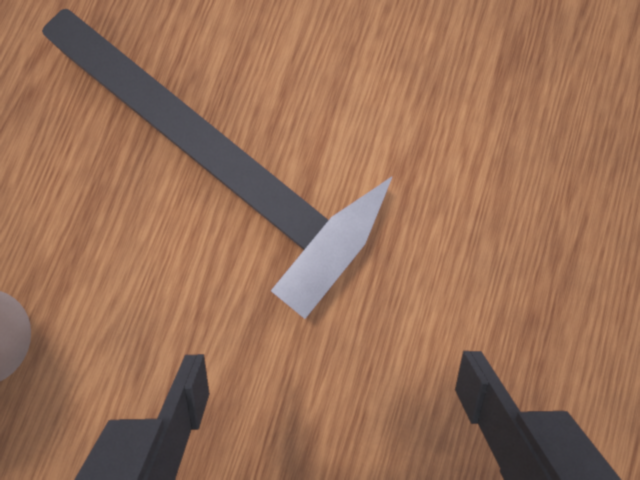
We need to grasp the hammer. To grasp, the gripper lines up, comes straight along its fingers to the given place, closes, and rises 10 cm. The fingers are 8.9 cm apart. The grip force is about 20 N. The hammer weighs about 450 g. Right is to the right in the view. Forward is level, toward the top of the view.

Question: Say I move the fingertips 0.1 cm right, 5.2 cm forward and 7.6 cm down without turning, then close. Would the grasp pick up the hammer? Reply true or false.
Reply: false
